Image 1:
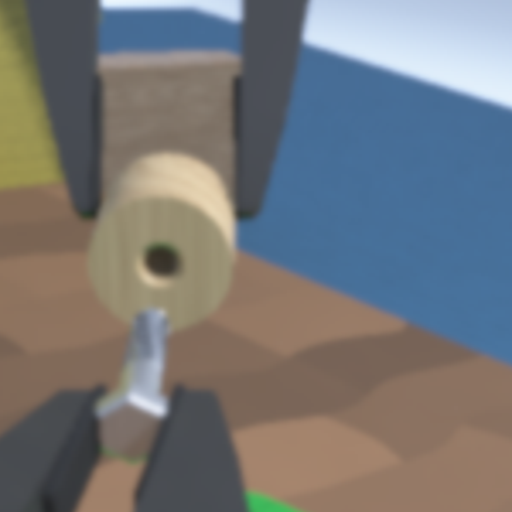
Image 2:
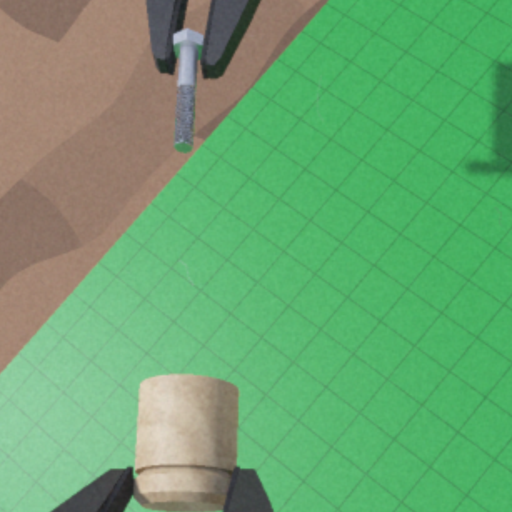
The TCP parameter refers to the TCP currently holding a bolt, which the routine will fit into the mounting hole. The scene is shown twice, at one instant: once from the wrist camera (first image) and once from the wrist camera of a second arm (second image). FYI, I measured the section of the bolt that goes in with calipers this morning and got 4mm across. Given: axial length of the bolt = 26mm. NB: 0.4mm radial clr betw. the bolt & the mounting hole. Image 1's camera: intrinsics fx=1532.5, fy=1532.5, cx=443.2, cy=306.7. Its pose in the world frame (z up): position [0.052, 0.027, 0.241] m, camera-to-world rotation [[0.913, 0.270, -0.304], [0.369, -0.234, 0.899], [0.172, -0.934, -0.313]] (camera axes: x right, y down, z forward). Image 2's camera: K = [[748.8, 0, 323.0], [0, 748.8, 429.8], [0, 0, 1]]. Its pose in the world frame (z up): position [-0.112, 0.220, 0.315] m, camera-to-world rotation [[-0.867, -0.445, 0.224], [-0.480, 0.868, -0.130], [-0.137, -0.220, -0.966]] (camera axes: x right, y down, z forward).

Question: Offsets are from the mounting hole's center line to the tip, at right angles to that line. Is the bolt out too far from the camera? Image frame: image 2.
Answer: No
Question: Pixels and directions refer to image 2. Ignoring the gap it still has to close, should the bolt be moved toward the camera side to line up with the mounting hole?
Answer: No
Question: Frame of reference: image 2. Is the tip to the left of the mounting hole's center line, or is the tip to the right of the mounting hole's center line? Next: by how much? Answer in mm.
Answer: left, 4 mm
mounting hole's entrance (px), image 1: (160, 264)
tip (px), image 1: (150, 325)
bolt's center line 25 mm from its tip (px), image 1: (132, 424)
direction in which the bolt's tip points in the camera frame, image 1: [-0.11, -0.35, 0.93]
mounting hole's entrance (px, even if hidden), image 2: (189, 389)
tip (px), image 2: (183, 147)
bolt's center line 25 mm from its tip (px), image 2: (189, 45)
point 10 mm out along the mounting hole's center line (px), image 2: (191, 342)
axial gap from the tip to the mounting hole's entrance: 49 mm
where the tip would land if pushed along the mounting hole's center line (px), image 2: (172, 374)
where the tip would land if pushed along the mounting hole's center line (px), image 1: (171, 197)
